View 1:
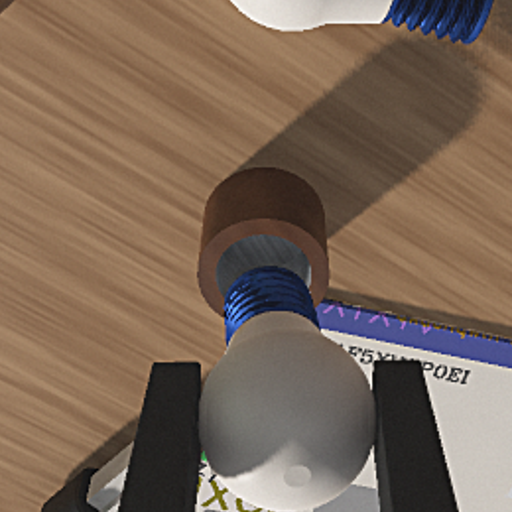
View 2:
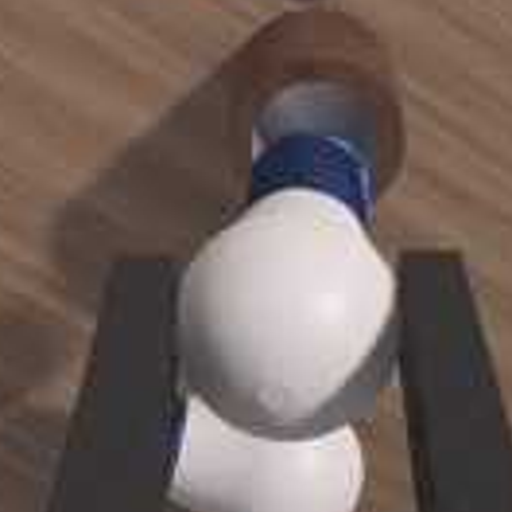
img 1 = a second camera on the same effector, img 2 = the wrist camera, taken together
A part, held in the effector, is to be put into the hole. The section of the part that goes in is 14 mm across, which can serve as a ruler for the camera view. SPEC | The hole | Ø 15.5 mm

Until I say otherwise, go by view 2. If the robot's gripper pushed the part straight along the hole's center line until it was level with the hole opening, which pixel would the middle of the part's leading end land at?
(310, 148)

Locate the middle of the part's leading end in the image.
(311, 180)

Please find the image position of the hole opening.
(316, 142)

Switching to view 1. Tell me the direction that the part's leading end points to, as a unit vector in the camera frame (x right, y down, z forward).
[-0.11, -0.38, 0.92]

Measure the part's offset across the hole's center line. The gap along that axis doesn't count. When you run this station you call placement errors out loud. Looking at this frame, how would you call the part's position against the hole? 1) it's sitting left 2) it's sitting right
2

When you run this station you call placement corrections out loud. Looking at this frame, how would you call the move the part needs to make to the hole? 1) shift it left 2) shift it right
1

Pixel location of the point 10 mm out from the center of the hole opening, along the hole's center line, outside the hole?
(263, 312)

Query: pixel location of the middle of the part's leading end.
(267, 303)

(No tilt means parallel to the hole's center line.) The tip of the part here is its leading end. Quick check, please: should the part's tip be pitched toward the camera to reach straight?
Yes

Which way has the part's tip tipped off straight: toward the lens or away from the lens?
Away from the lens, by 5°.

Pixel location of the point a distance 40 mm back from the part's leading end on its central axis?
(297, 475)

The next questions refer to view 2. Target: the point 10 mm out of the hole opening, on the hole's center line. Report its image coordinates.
(317, 178)

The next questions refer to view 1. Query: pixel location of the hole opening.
(263, 275)

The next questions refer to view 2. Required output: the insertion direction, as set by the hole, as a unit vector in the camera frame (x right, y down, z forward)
[0.02, -0.47, 0.88]

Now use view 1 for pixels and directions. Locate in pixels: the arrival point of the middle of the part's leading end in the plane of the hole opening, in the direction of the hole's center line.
(267, 271)

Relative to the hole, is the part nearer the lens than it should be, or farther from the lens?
Nearer

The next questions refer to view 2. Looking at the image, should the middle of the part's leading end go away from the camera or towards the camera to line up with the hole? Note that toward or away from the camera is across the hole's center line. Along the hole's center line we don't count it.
towards
